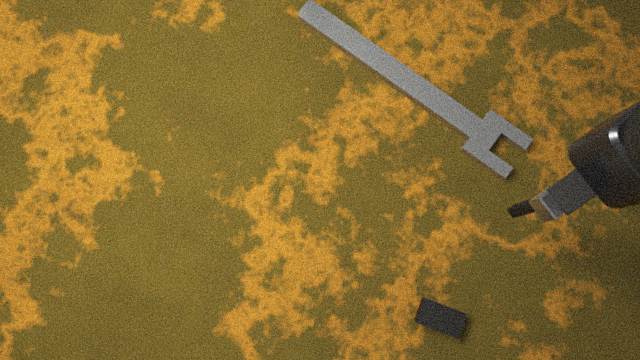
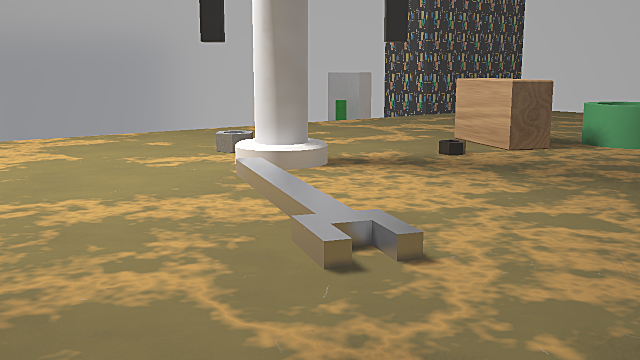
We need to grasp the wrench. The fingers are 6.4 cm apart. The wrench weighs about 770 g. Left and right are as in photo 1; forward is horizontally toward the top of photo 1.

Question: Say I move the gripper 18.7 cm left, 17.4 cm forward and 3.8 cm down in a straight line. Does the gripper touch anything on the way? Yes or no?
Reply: No
